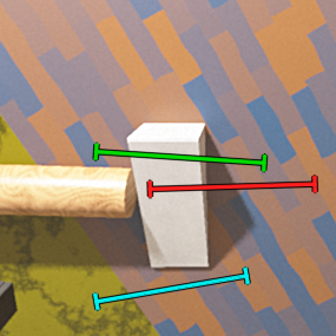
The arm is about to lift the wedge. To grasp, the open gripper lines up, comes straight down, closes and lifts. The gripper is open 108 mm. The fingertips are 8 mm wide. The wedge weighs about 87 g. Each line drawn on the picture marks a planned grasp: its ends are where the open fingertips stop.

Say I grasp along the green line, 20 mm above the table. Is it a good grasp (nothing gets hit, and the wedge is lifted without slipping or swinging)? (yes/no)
yes
